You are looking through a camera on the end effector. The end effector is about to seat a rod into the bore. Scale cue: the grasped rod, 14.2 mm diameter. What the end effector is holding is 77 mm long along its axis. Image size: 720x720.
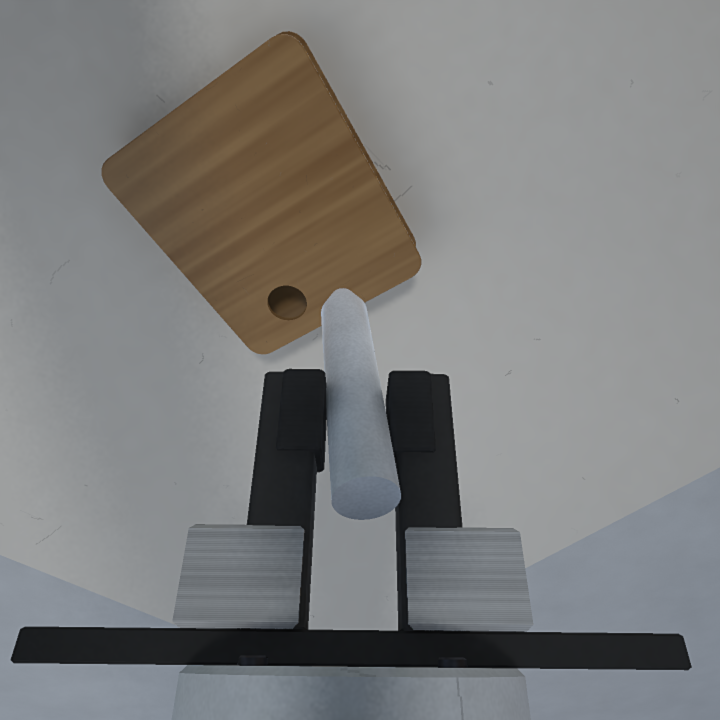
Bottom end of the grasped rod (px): (342, 298)
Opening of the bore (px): (287, 303)
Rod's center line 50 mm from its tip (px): (355, 406)
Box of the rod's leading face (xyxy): [330, 288, 354, 308]
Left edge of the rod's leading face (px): (330, 297)
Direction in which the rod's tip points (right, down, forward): [-0.09, -0.62, 0.78]
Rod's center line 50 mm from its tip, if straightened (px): (343, 397)
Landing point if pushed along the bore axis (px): (342, 248)
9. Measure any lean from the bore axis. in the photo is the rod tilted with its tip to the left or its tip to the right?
left
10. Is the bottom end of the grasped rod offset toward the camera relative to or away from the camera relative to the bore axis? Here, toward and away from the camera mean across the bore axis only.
Toward
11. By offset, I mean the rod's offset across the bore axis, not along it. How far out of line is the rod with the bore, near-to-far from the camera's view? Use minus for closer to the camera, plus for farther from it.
-26.5 mm
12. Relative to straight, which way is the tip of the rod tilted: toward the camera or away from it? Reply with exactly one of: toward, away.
toward
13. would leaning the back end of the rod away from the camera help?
no
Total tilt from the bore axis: 5°
